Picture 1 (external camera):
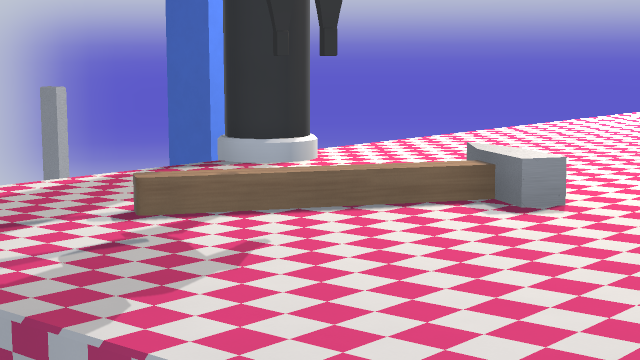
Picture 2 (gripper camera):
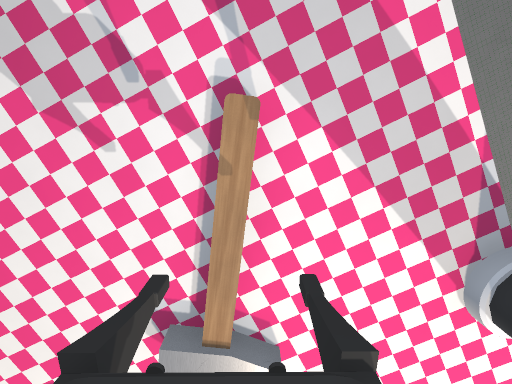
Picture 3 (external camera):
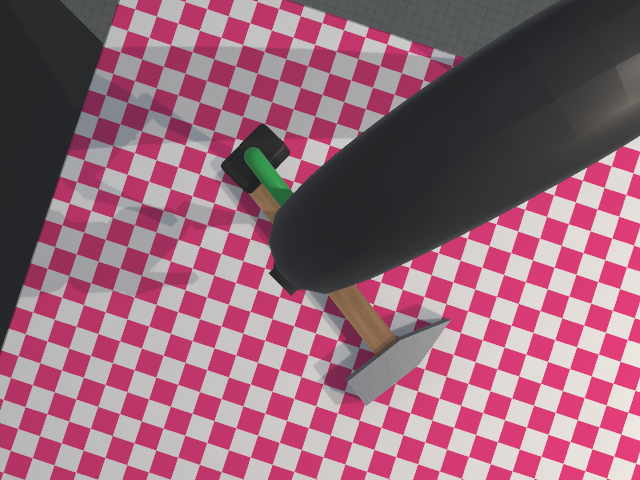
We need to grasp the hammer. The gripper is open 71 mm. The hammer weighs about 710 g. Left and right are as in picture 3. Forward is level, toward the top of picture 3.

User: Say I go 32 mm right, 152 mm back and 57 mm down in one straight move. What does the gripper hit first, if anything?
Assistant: Nothing
